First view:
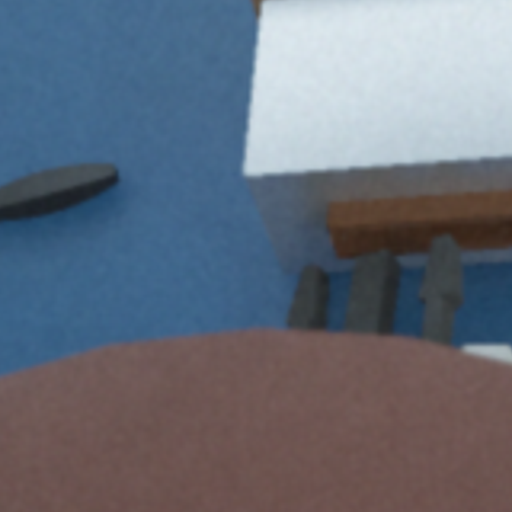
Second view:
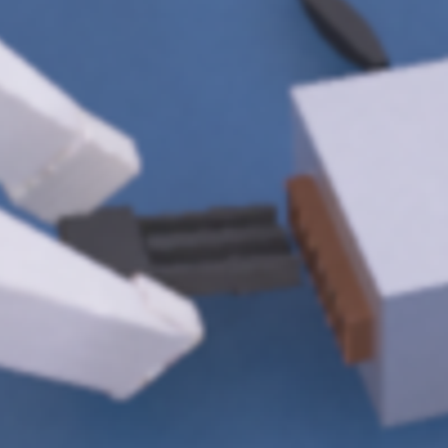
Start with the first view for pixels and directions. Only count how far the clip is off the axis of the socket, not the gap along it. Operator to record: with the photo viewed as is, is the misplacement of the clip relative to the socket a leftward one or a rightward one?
Leftward
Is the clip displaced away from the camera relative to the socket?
Yes
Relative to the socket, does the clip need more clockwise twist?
Yes.
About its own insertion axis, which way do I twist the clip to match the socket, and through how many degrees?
Clockwise, through 21 degrees.
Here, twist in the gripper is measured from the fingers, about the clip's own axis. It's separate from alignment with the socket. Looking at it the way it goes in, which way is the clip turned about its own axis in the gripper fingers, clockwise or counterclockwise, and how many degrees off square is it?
27° counterclockwise
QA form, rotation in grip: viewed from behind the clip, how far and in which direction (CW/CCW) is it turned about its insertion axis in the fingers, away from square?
27° CCW
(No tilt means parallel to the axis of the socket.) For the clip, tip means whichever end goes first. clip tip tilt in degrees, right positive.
7
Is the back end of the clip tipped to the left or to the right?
left
